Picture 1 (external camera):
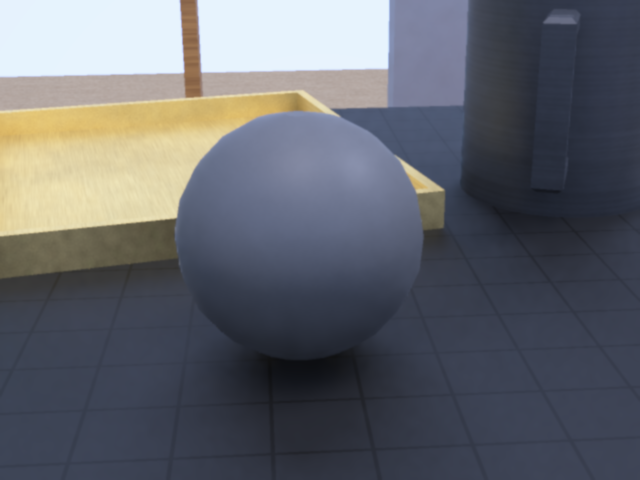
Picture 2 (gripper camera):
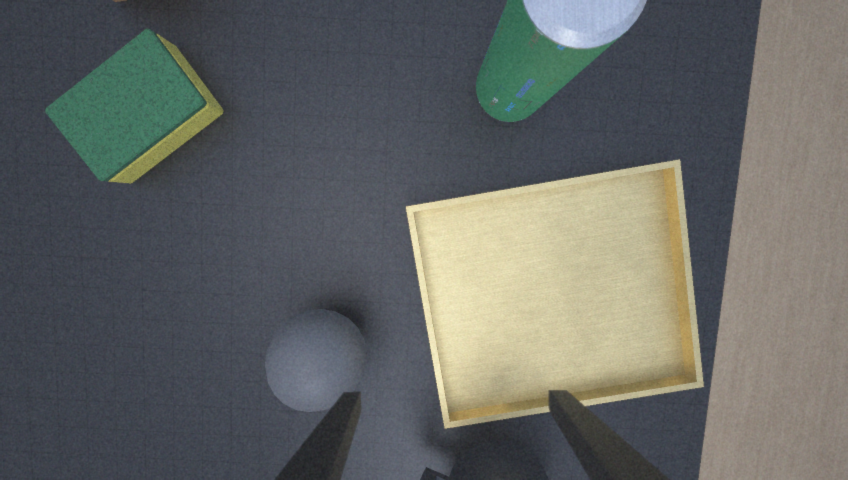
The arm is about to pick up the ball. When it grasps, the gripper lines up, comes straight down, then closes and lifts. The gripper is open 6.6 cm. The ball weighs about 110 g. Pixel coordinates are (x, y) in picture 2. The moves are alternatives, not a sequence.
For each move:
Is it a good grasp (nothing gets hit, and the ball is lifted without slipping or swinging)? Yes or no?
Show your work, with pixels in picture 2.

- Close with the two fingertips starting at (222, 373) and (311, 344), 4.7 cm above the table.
Way in: a finger hits the ball at (303, 360).
Answer: No

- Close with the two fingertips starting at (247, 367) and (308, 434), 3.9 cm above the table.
Way in: clear.
Between the pads: nothing. They close 0.3 cm to the side of it.
Answer: No
